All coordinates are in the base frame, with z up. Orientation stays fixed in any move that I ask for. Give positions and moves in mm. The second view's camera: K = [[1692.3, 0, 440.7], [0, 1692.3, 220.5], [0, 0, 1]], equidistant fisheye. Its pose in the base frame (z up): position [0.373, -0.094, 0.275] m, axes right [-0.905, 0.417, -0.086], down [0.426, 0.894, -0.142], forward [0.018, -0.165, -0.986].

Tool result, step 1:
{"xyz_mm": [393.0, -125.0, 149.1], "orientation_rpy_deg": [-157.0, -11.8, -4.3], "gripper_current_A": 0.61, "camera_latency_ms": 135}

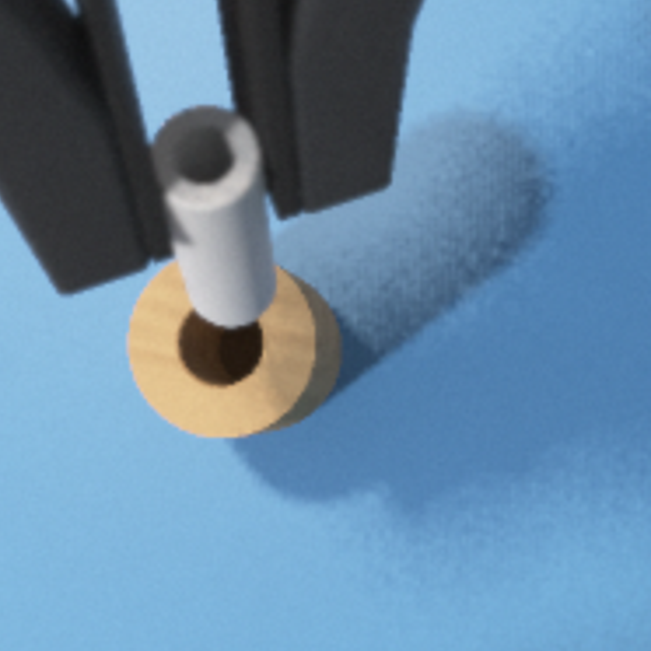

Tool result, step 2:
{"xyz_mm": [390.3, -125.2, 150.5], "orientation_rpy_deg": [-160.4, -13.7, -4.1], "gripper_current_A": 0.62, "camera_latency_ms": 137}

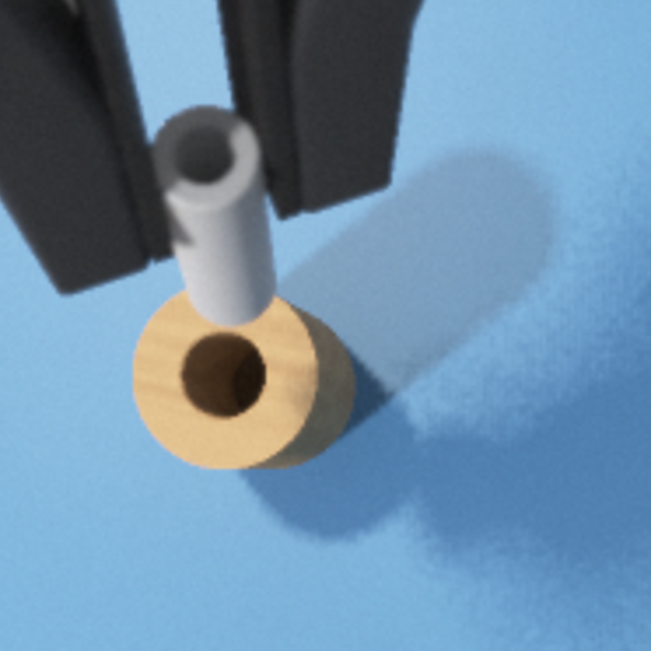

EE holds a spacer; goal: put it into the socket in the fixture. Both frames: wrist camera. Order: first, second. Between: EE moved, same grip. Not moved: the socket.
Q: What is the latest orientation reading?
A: [-160.4, -13.7, -4.1]
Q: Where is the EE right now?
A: [390.3, -125.2, 150.5]
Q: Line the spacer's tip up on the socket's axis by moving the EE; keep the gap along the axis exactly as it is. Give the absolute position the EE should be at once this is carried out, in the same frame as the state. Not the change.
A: [398.6, -121.6, 150.5]
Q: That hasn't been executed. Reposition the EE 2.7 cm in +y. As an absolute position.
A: [390.3, -98.2, 150.5]
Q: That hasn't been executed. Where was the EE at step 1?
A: [393.0, -125.0, 149.1]
